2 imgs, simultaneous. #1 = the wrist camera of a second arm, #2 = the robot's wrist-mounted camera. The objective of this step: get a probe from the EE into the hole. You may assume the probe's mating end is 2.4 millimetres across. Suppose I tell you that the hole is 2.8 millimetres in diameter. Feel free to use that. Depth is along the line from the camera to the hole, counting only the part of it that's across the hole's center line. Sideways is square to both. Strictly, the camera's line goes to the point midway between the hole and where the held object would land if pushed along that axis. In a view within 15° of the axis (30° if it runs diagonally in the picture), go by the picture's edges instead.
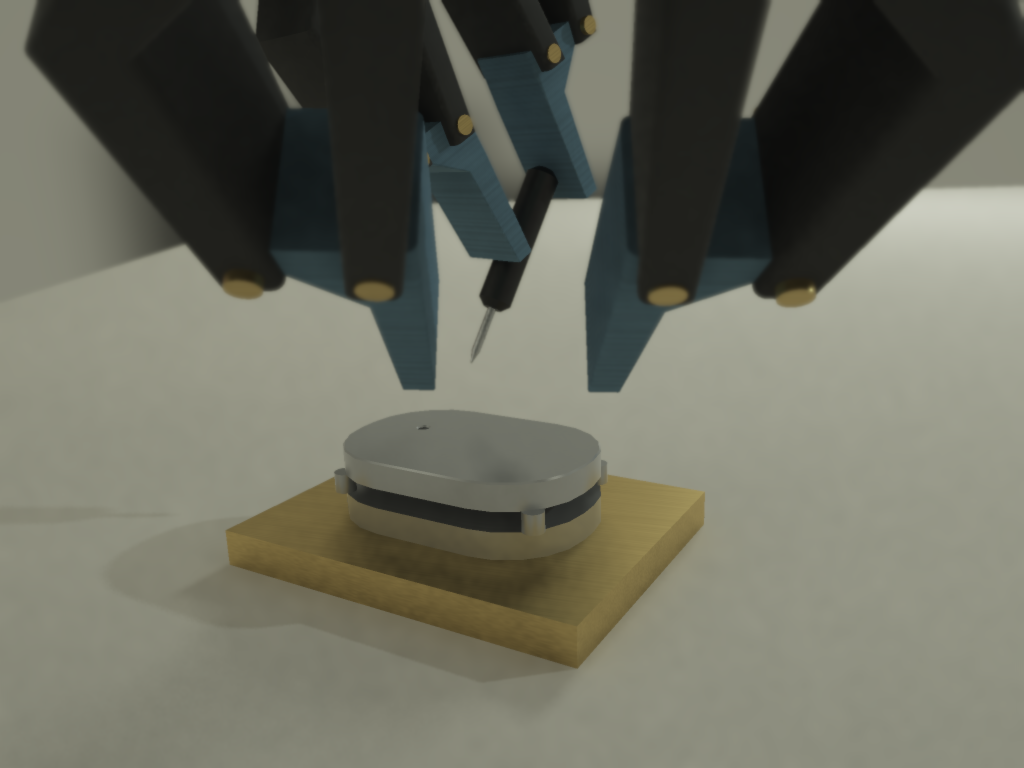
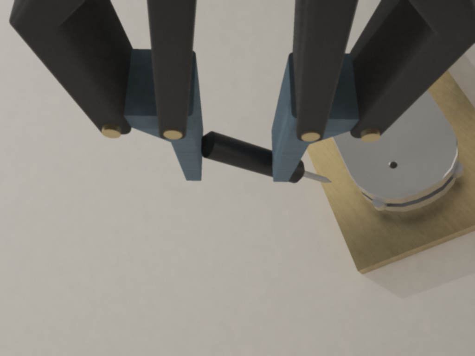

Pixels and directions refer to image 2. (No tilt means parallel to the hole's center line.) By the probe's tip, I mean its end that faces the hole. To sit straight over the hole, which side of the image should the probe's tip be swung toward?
Left

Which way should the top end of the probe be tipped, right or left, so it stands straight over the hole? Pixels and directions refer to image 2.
It should be tipped right.

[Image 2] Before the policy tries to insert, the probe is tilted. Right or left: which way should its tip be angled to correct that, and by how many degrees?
Left, 28 degrees

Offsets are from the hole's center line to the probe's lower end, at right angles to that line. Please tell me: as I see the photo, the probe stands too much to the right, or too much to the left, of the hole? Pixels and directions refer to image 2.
Too much to the left

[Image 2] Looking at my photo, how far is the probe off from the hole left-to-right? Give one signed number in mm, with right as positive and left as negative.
-23 mm

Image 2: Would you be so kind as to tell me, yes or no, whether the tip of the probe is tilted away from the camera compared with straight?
No
